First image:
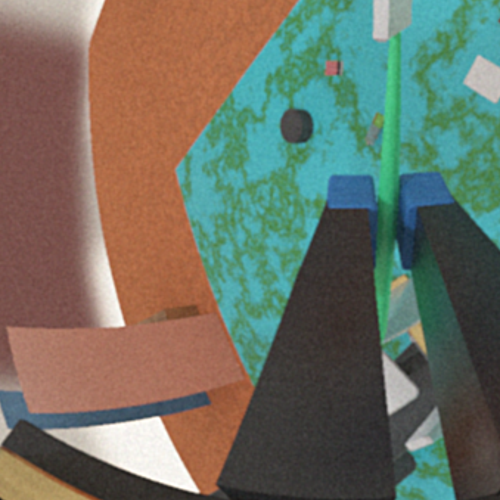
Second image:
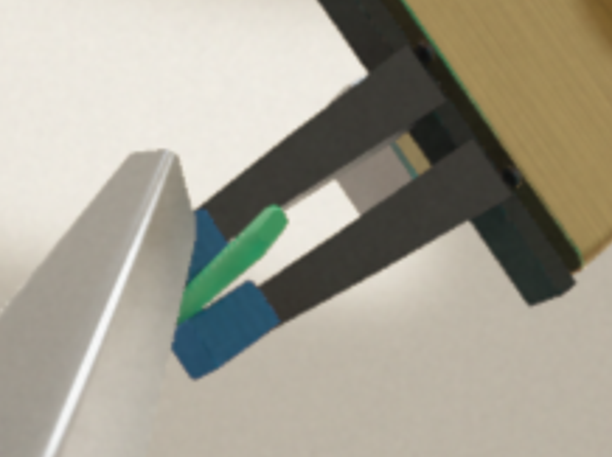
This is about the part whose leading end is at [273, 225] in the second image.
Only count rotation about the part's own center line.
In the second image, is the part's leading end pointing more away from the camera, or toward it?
Toward

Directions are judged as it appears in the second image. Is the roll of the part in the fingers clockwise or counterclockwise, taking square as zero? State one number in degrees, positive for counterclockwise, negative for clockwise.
16.9

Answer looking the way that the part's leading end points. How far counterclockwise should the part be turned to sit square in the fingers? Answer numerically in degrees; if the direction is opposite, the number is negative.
16.9

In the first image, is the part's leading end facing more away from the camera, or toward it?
Away
